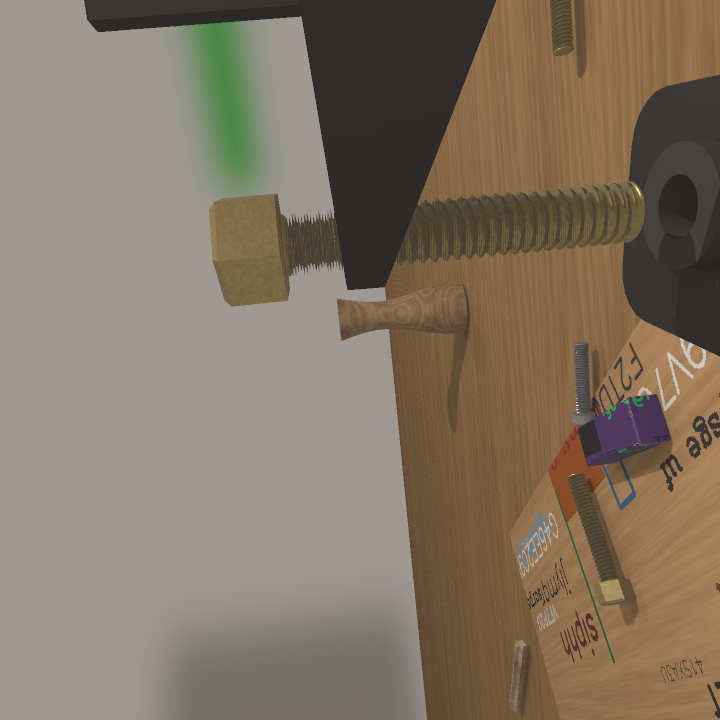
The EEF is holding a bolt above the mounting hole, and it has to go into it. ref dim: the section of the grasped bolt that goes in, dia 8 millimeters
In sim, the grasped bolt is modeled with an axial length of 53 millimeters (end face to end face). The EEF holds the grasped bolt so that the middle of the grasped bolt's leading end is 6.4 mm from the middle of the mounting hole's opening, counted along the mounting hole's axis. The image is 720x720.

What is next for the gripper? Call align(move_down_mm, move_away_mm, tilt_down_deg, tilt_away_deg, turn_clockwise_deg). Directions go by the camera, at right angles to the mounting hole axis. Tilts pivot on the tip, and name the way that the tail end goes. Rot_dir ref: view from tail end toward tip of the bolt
align(0.0, 0.0, 0, 0, 0)

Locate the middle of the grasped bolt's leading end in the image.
(629, 211)

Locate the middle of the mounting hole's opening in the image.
(677, 207)

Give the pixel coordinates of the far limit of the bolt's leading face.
(614, 213)

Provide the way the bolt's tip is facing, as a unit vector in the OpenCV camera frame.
[0.99, -0.11, 0.05]

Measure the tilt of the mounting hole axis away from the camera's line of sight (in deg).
57

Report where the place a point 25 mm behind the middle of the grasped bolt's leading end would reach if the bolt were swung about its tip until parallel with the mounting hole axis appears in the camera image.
(441, 230)

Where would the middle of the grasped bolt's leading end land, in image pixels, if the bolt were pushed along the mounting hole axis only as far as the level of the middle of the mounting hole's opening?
(677, 207)
